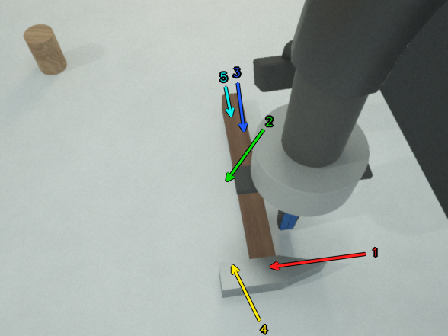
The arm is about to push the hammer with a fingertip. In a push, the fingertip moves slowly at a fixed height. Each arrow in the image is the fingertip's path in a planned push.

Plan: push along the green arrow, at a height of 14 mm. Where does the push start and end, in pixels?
From (263, 130) to (227, 180)

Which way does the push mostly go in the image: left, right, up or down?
down

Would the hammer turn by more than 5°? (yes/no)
yes
